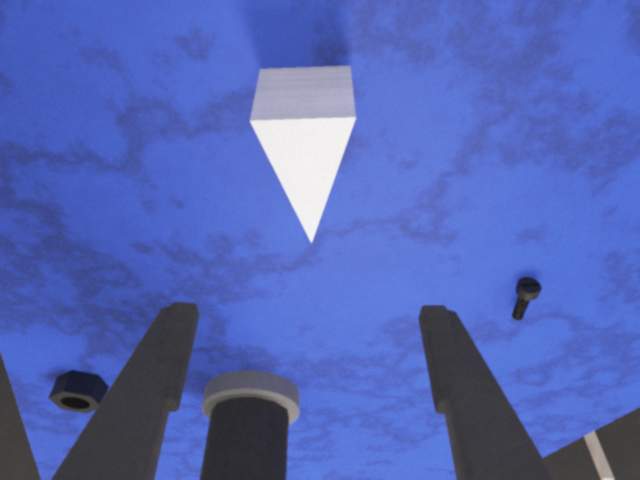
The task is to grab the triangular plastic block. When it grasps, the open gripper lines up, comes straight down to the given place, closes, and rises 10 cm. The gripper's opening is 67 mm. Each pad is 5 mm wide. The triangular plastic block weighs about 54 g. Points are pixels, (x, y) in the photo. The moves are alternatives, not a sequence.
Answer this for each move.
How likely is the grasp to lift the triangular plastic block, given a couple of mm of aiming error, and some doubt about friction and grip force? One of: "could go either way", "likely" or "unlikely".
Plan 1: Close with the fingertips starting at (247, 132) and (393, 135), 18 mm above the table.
likely
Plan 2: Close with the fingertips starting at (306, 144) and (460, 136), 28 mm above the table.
unlikely
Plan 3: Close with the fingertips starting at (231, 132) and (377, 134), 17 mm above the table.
likely
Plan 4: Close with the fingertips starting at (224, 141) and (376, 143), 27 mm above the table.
likely
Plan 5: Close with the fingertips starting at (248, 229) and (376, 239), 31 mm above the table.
unlikely
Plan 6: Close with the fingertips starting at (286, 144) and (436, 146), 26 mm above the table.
unlikely
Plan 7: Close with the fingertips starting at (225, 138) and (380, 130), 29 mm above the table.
likely
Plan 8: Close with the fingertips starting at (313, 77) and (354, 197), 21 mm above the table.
could go either way
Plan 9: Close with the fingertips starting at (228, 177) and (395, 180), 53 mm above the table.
unlikely
